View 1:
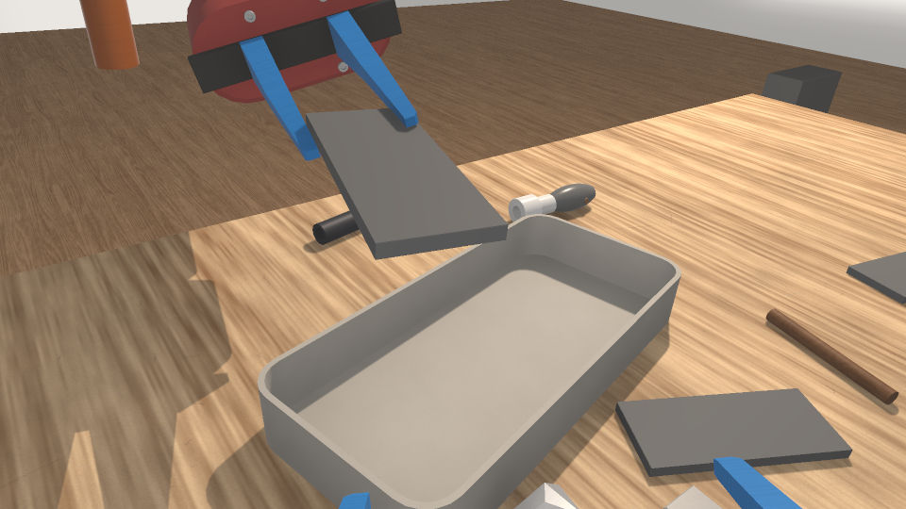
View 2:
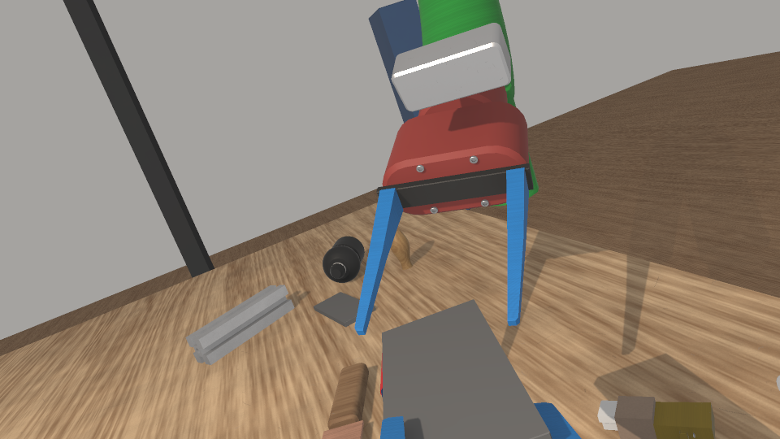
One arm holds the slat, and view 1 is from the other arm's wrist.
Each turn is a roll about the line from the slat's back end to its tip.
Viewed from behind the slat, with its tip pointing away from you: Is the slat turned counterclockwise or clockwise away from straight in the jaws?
Counterclockwise

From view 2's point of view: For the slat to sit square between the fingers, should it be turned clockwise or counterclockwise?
Clockwise

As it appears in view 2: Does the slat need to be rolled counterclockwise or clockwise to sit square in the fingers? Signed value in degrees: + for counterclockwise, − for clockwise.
-15
